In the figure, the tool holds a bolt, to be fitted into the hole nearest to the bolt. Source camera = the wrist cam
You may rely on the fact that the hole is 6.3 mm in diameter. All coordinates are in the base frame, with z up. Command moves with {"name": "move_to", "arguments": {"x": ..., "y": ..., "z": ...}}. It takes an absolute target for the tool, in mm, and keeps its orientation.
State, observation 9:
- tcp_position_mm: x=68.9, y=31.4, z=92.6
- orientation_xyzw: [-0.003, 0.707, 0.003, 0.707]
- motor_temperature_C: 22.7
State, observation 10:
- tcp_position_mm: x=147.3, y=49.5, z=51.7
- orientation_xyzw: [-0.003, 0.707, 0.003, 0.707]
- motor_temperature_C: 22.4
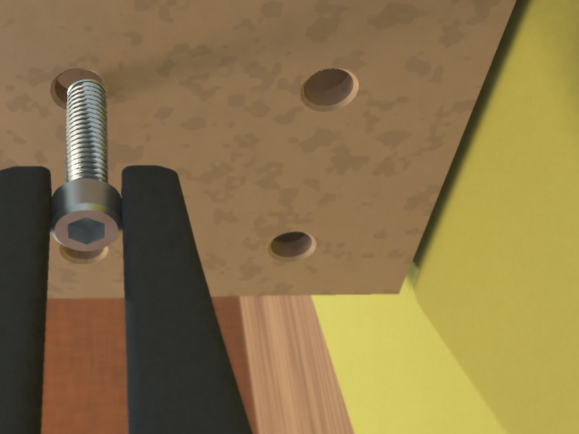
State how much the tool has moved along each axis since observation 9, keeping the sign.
x=78.4, y=18.1, z=-40.9
